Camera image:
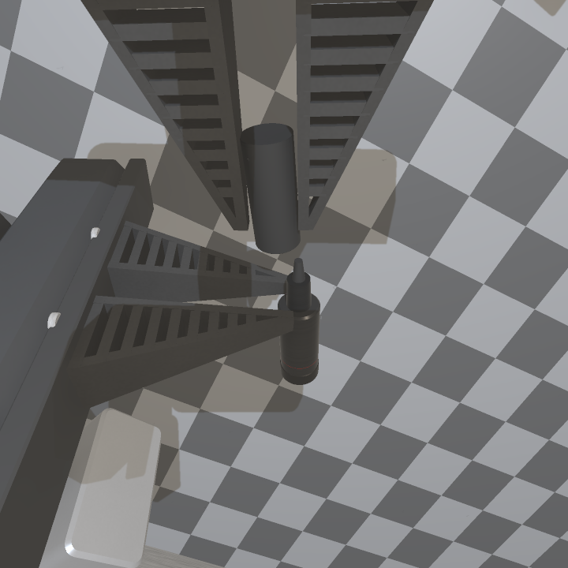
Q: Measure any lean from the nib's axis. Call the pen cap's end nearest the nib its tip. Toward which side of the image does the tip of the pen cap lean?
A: Right

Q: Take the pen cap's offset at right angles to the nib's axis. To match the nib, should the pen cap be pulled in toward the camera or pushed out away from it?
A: Pulled in

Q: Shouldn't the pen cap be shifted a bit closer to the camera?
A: Yes

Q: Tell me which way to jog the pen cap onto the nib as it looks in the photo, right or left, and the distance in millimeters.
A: Right, 5.2 millimeters
